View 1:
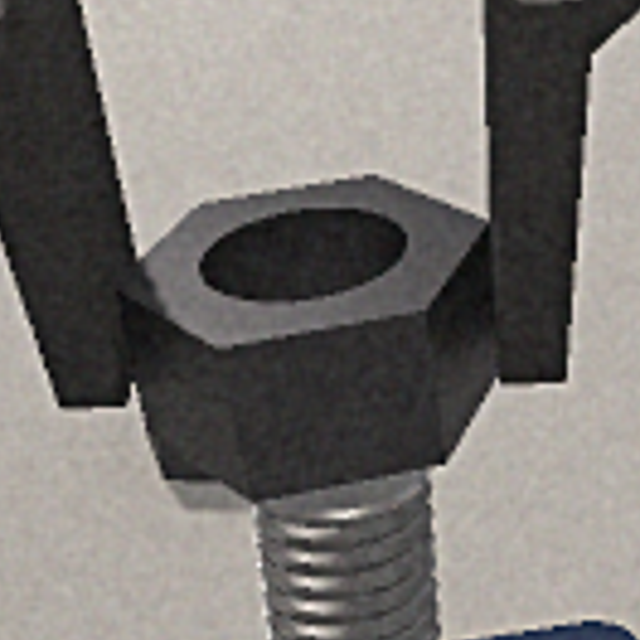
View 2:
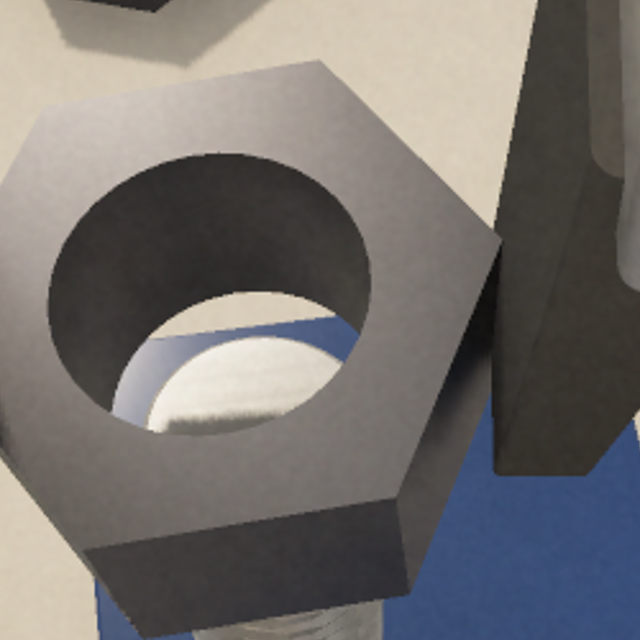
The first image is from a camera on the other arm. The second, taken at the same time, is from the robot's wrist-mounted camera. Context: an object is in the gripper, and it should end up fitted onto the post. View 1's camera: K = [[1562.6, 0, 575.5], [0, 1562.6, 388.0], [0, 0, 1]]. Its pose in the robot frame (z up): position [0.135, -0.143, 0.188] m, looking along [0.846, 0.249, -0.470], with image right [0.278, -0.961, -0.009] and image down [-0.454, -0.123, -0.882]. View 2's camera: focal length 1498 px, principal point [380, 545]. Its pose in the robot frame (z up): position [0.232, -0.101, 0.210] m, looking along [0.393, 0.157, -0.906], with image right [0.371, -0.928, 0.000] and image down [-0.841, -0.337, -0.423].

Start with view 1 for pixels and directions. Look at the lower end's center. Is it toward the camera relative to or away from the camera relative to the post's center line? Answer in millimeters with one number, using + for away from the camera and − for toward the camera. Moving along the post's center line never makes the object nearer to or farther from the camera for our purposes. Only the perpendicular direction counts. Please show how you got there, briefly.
View 1: lower end at [330, 400], post at [339, 466]
View 2: lower end at [248, 412], post at [259, 434]
Let g be the gap along the axis, d the offset away from view 1's camera, and s the offset to the right in view 1
s ≈ -0.3 mm
In view 1 it looks 8.2 mm out along the axis: 0.86 g + 0.51 d = 8.2
In view 2 it looks 2.0 mm out along the axis: 0.49 g + 0.87 d - 0.07 s = 2.0
Solving: g = 12.3 mm, d = -4.6 mm
=> -4.6

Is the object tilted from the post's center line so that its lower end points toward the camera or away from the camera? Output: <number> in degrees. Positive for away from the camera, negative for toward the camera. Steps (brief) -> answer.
If it were straight, the object would be seen about 62° from end-on
It's seen about 59° from end-on
Its top leans 62 - 59 = 3° toward the camera, so its lower end points away from the camera
=> 3

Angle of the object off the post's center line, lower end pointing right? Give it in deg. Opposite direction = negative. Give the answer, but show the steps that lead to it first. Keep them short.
Lower end at [330, 400]
20 mm back along its center line: [304, 255]
If it were straight, that would be at [316, 250]
The difference has a component of 12.2 px left
At about 8.66 px/mm, that's 12.2 / 8.66 = 1.4 mm
Its top leans asin(1.4 / 20) = 4° that way, so its lower end points right
=> 4

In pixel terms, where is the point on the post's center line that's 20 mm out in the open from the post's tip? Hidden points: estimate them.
[325, 327]

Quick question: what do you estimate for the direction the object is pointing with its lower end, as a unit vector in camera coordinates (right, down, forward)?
[0.07, 0.85, 0.52]

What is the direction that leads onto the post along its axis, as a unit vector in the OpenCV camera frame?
[0.01, 0.88, 0.47]

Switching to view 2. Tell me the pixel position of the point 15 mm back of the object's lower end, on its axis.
[220, 325]

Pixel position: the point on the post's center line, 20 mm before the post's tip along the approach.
[242, 317]

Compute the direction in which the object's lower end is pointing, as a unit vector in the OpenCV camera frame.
[0.07, 0.37, 0.93]

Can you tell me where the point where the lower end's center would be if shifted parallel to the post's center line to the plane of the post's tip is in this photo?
[259, 478]

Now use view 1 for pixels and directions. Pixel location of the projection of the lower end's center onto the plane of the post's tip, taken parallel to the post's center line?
[338, 485]
